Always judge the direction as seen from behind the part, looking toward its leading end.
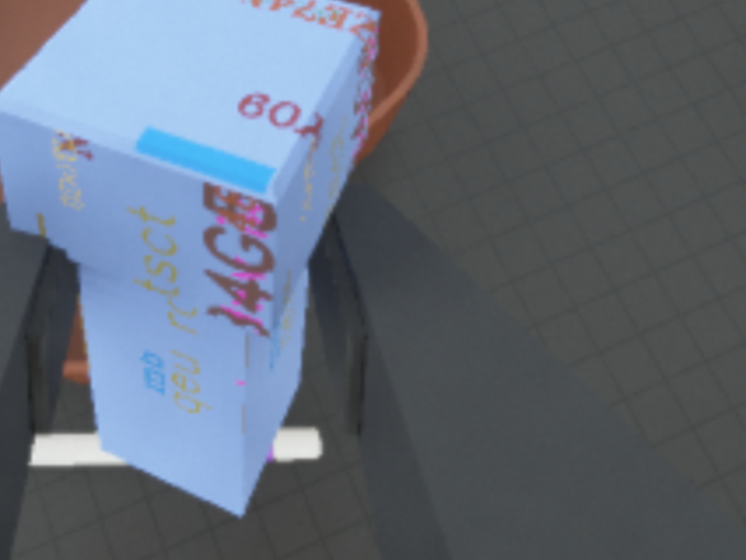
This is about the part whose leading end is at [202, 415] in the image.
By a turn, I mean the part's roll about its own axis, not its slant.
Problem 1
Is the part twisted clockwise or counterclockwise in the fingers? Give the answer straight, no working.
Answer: Clockwise
